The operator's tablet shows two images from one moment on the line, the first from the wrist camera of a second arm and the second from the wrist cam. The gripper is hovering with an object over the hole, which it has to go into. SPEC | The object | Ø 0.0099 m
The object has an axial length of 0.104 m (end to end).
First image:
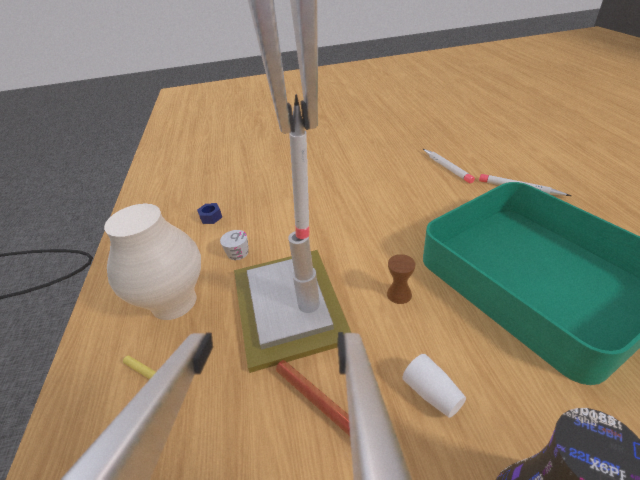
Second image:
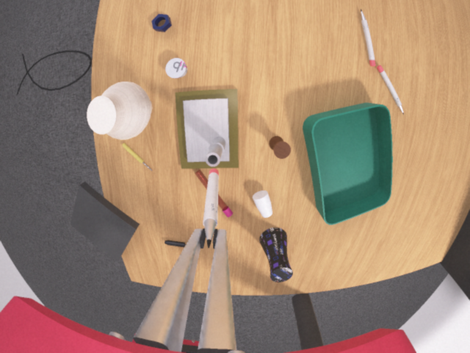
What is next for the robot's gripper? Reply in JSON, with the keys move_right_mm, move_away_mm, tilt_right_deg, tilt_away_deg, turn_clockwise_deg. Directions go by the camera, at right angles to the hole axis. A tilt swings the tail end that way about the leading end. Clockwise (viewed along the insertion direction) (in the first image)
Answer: {"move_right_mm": -3.3, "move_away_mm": 10.5, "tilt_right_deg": -4, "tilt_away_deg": 4, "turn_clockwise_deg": 0}
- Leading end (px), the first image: [302, 235]
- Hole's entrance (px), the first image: [298, 237]
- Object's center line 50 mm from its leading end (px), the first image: [300, 177]
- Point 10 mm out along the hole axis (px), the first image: [296, 226]
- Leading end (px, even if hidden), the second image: [214, 172]
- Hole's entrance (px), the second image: [212, 159]
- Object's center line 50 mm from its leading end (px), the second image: [211, 198]
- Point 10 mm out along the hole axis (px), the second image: [211, 162]
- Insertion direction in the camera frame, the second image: [0.01, -0.39, 0.92]
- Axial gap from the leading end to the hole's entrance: 0.0097 m
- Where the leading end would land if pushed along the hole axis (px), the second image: [215, 169]
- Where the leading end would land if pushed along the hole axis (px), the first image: [304, 245]
